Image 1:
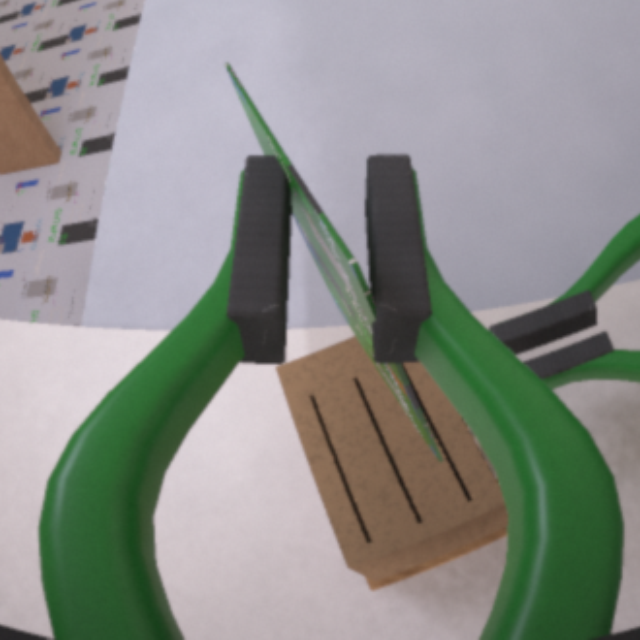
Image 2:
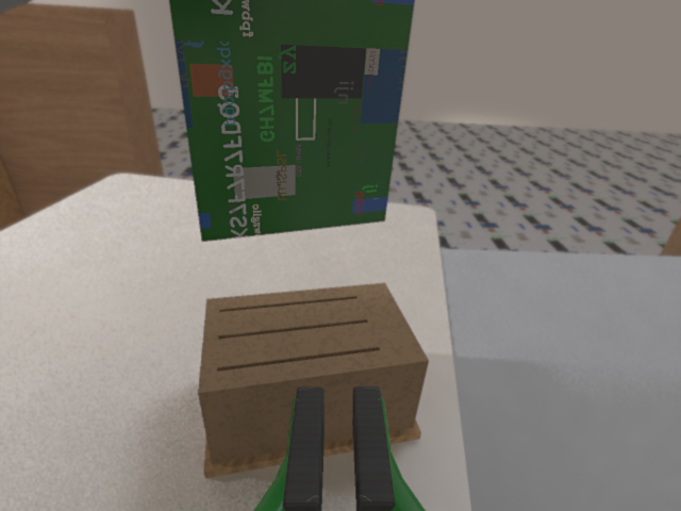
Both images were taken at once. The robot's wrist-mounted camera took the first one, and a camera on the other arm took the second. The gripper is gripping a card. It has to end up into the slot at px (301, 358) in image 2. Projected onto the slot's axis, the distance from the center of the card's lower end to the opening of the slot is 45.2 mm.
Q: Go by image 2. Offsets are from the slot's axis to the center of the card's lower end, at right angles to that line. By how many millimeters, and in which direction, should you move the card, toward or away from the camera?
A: 6 mm toward the camera
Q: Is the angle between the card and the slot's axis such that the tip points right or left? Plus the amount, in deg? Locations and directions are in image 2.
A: left, 0.5°
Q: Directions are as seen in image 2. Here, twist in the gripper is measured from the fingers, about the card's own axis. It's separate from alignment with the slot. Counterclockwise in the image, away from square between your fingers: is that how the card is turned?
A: Yes
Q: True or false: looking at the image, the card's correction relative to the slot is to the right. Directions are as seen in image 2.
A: True
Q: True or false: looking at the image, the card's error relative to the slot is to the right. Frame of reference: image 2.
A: False
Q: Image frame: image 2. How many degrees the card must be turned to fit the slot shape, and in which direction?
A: 7.2° clockwise
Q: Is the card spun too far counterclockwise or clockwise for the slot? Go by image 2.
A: Counterclockwise
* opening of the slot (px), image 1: [432, 427]
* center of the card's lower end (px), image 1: [385, 378]
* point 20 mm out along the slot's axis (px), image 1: [422, 404]
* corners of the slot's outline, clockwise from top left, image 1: [397, 361], [401, 360], [471, 497], [467, 499]
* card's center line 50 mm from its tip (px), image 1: [334, 273]
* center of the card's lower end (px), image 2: [300, 230]
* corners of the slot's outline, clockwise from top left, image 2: [220, 367], [376, 347], [377, 350], [220, 370]
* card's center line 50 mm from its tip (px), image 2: [302, 31]
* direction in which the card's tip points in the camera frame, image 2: [-0.06, 0.85, 0.52]
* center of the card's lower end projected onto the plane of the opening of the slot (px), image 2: [299, 346]
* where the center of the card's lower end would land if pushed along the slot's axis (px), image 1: [414, 434]
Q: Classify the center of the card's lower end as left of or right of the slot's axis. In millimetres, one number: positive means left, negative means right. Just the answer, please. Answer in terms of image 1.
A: 6
